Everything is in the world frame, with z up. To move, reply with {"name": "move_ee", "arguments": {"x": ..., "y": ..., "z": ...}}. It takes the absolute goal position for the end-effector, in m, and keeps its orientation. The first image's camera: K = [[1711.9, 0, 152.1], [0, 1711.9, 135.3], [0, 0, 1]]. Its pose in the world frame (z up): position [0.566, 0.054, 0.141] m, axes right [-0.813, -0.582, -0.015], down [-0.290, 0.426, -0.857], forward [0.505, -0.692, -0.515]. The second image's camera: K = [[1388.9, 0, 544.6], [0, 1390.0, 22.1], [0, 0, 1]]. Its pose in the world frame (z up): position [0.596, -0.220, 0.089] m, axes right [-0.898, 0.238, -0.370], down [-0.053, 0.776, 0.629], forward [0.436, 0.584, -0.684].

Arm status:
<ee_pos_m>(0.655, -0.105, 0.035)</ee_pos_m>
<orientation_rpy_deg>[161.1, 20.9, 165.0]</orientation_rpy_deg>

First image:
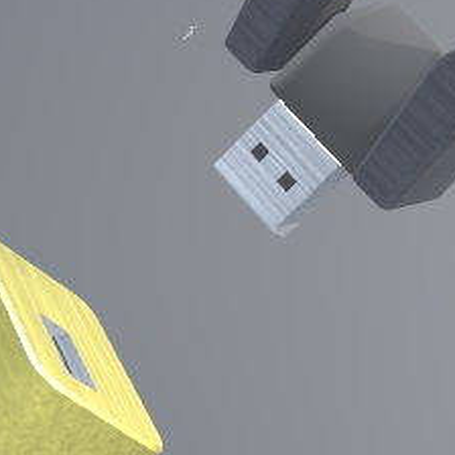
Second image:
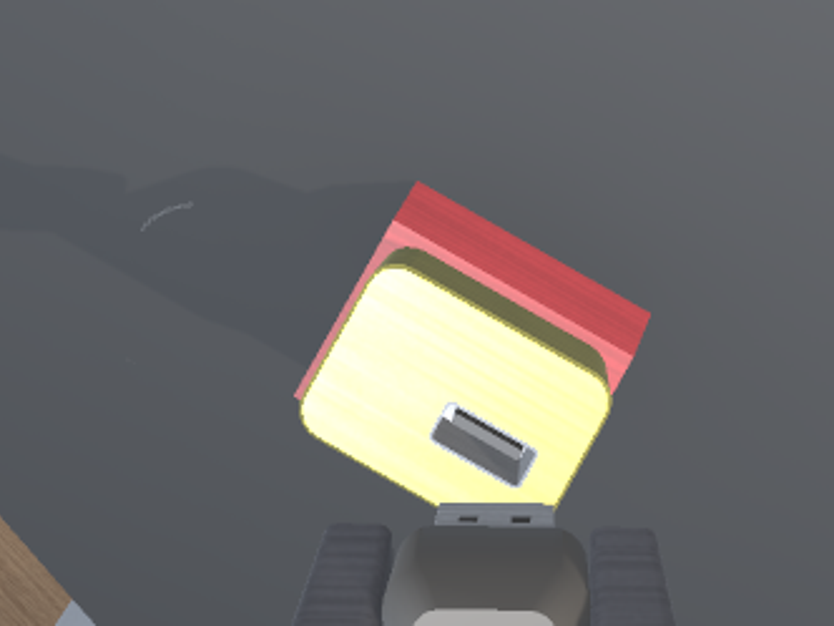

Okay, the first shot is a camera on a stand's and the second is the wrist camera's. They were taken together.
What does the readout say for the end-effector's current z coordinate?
0.035 m

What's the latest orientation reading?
[161.1, 20.9, 165.0]

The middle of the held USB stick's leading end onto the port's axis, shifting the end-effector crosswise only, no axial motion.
{"name": "move_ee", "arguments": {"x": 0.658, "y": -0.106, "z": 0.036}}

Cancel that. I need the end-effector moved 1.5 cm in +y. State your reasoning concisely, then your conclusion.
Now at (0.655, -0.105, 0.035)
Move by (0.000, 0.015, 0.000)
x: 0.655 + 0.000 = 0.655
y: -0.105 + 0.015 = -0.090
z: 0.035 + 0.000 = 0.035
Final answer: {"name": "move_ee", "arguments": {"x": 0.655, "y": -0.090, "z": 0.035}}
